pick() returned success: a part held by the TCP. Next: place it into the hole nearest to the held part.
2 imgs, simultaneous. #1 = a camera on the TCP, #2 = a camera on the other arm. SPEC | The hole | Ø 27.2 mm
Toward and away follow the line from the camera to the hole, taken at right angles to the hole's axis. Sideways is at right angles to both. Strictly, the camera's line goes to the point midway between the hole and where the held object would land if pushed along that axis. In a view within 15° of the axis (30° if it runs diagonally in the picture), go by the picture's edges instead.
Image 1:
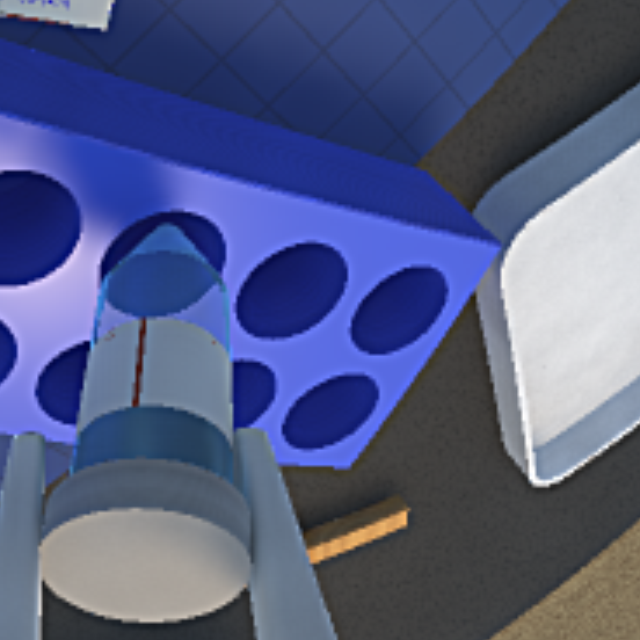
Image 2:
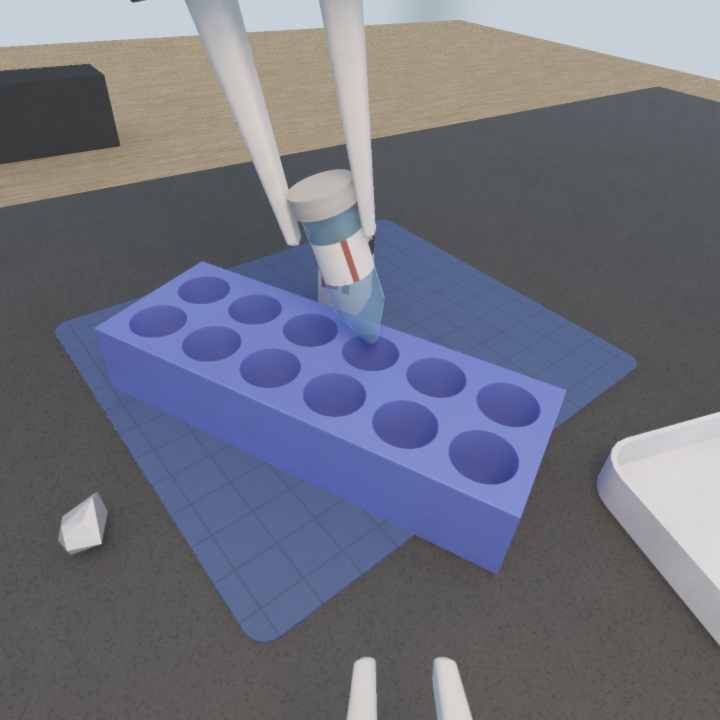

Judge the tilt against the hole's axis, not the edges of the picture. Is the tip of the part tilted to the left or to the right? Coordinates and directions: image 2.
The tip is tilted to the right.

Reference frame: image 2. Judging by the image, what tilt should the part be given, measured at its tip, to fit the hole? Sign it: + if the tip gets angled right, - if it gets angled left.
-19°

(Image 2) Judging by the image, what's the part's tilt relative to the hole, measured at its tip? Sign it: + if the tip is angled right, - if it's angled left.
19°

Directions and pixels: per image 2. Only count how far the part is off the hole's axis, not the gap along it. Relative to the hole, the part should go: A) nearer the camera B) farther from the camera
A

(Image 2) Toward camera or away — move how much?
8 mm toward the camera.

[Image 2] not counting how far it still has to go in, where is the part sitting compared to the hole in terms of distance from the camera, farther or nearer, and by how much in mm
farther, 8 mm
